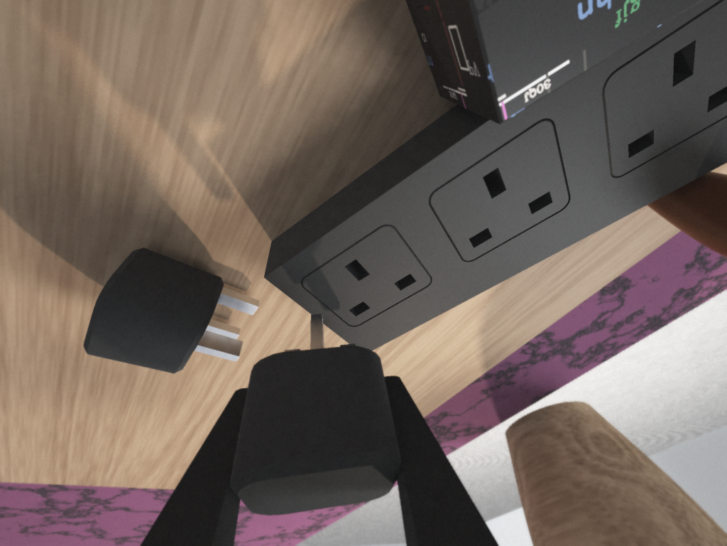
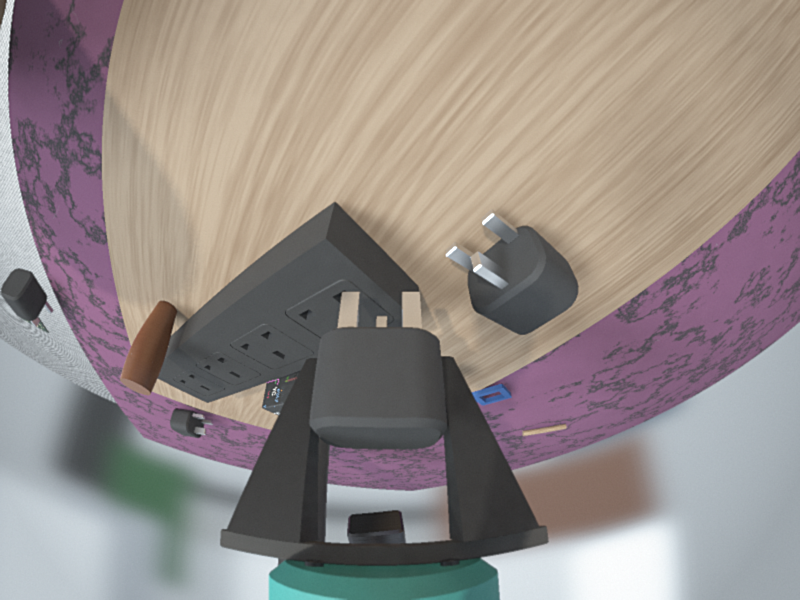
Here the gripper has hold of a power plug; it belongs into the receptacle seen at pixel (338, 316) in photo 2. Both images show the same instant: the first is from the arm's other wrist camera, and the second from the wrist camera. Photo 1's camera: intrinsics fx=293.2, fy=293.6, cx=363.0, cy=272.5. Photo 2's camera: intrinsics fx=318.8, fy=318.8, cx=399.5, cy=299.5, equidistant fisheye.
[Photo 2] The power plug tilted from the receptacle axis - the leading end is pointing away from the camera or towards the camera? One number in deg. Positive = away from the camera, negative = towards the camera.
0
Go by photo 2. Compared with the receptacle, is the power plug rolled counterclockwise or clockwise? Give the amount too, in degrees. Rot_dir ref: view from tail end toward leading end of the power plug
clockwise, 36 degrees
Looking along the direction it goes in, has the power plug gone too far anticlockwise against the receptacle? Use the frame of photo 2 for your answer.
No
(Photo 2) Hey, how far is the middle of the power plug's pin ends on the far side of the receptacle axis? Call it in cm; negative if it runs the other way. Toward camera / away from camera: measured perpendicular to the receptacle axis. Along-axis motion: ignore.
-1.9
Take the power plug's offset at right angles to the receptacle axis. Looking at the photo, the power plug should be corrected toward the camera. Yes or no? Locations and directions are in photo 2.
No
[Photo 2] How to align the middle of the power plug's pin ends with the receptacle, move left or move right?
left
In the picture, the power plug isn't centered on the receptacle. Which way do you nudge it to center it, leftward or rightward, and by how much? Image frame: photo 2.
Leftward, 18 mm
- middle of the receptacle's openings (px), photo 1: (368, 282)
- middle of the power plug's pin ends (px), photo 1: (318, 333)
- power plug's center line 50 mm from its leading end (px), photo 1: (320, 487)
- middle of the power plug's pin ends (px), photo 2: (381, 310)
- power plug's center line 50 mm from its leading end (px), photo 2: (378, 436)
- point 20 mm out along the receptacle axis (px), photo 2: (333, 355)
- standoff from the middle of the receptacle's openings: 0.9 cm
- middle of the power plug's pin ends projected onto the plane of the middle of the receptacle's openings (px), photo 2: (382, 292)
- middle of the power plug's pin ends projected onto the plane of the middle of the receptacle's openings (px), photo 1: (318, 316)
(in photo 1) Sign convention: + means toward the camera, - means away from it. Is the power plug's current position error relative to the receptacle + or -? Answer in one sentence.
The error is -.
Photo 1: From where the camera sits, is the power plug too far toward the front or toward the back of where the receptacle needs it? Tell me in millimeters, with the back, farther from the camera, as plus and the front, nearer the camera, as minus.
+16 mm
